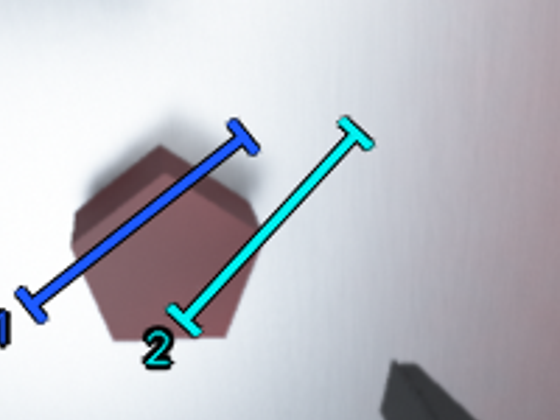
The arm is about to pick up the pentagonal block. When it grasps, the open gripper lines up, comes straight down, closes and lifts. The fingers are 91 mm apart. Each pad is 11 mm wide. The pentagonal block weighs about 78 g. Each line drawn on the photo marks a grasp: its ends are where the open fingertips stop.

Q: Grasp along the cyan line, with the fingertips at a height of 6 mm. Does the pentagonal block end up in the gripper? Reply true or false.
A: false
